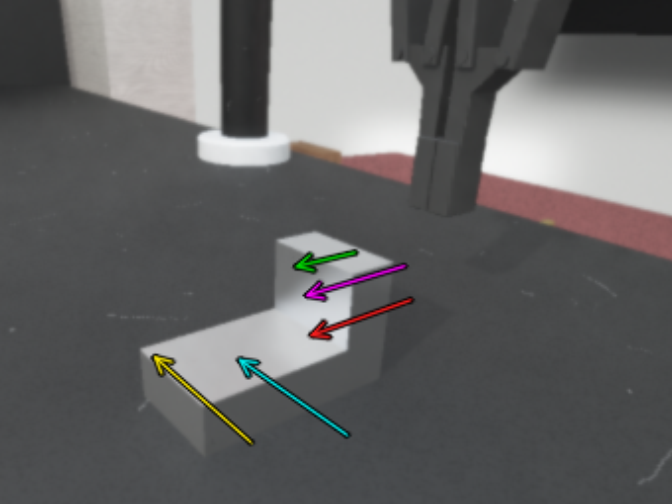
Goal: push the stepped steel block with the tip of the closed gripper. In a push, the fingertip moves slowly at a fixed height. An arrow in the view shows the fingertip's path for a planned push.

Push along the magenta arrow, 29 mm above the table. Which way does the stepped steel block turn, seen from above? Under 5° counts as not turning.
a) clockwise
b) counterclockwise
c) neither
c
